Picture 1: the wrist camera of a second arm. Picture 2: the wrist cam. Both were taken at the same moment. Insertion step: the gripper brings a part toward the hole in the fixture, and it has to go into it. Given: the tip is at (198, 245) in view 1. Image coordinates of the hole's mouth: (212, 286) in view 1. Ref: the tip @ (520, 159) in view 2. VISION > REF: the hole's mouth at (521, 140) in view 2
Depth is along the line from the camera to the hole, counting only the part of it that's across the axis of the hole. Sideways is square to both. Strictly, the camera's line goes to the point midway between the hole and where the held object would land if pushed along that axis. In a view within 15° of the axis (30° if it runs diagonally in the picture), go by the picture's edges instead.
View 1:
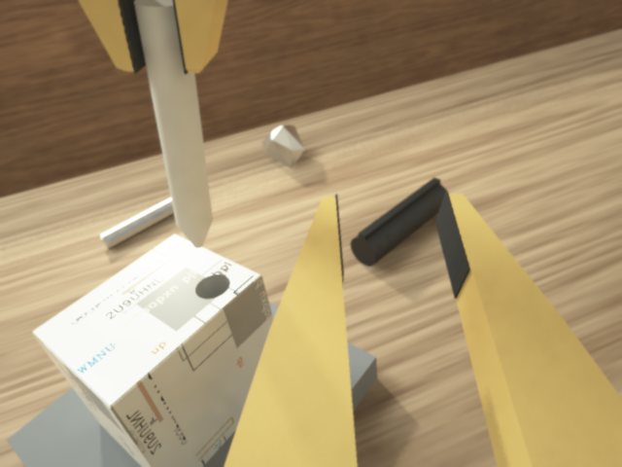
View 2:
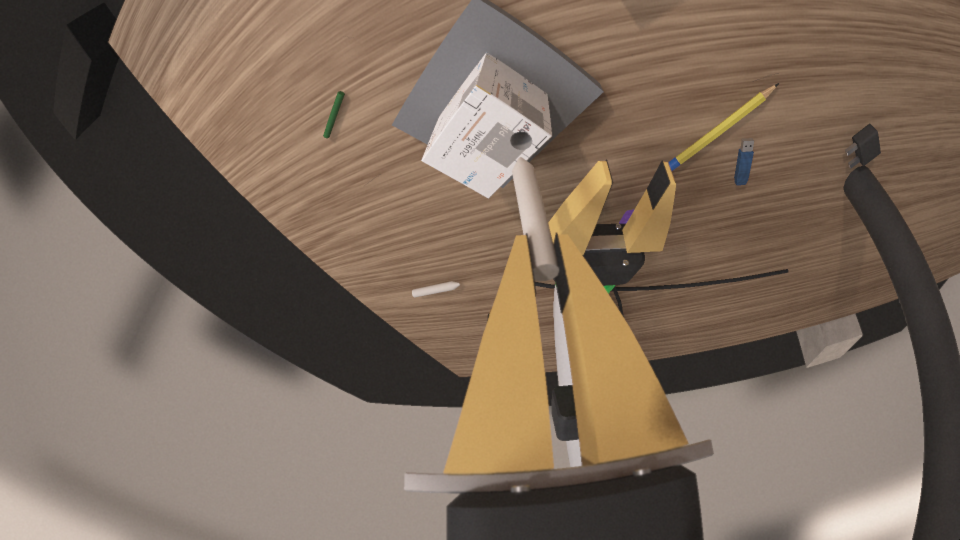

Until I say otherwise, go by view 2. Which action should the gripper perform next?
Tilt the part's rear end 9 degrees to the left, pivoting on its tip. Then slide it straight in.
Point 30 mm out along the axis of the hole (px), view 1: (189, 220)
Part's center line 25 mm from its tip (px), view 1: (188, 183)
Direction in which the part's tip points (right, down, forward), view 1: [-0.02, 0.79, 0.62]
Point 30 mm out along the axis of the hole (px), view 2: (520, 171)
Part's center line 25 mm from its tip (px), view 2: (527, 188)
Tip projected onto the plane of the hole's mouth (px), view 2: (521, 140)
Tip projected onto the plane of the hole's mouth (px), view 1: (212, 286)
